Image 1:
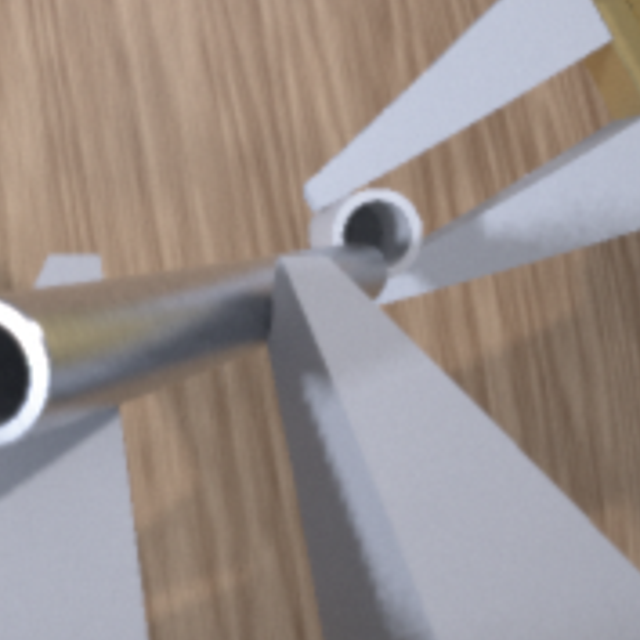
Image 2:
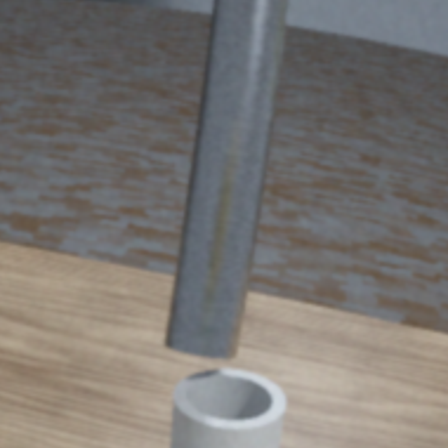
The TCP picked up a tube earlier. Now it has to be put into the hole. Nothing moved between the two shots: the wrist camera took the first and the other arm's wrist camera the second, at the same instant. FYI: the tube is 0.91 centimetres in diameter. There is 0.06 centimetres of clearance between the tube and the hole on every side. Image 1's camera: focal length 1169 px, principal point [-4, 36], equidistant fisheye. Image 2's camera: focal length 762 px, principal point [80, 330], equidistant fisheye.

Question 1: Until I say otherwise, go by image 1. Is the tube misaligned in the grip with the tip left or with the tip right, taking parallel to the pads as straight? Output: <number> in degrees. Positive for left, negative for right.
-28.7
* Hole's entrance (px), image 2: [229, 397]
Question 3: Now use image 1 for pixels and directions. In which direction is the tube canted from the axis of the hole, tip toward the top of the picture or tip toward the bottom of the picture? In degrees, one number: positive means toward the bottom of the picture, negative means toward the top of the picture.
-0.5
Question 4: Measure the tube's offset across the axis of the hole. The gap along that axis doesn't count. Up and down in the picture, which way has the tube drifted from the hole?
Down
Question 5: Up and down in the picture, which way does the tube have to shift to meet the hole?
Up
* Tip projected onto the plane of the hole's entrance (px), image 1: [353, 273]
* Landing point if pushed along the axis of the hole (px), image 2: [198, 373]
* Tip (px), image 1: [356, 273]
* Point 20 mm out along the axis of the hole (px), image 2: [244, 234]
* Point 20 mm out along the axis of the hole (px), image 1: [401, 236]
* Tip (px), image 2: [200, 350]
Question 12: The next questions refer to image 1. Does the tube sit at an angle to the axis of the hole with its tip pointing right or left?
Right
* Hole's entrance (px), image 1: [377, 235]
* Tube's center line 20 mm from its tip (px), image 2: [226, 186]
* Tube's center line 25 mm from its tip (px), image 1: [314, 286]
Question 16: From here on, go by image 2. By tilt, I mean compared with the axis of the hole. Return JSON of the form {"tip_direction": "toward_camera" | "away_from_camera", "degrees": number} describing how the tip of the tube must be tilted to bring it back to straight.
{"tip_direction": "away_from_camera", "degrees": 19.0}
